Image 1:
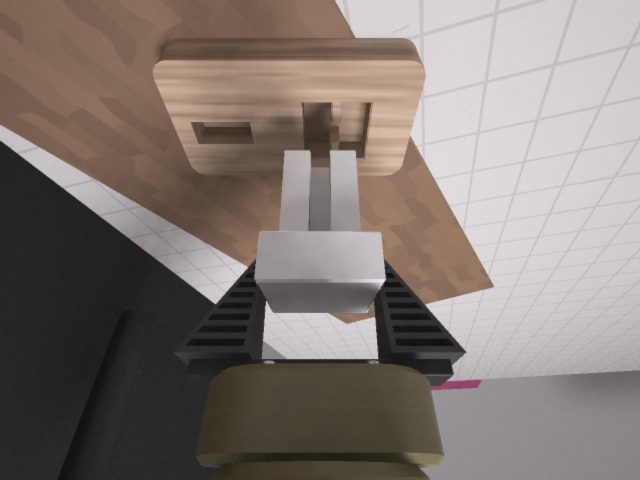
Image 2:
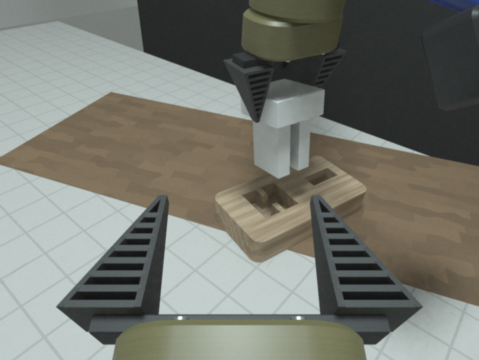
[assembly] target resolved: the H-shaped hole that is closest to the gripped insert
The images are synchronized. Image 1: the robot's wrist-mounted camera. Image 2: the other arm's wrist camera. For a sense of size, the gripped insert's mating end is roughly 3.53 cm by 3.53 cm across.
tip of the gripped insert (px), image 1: [320, 173]
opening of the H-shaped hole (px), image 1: [335, 133]
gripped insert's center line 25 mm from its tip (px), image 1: [320, 212]
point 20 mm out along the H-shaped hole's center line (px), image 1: [336, 154]
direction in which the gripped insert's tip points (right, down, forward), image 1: [0.00, -0.89, 0.45]
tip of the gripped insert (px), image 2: [281, 165]
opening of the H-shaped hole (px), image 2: [270, 198]
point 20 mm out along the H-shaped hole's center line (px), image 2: [271, 182]
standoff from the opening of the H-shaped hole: 36 mm
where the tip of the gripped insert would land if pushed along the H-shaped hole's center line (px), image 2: [277, 195]
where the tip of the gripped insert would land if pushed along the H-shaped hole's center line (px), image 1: [320, 133]
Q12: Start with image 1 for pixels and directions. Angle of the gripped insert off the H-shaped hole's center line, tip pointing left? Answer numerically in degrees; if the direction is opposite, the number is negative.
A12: 0
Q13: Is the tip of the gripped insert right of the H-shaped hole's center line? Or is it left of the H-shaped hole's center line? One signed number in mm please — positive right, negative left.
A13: -9
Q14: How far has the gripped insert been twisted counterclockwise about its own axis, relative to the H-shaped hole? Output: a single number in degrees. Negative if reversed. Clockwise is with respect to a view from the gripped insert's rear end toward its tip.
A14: 0
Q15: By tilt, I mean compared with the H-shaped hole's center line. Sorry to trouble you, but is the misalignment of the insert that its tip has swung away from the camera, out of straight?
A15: No
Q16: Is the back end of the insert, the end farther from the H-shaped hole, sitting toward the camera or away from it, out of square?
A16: Away from it
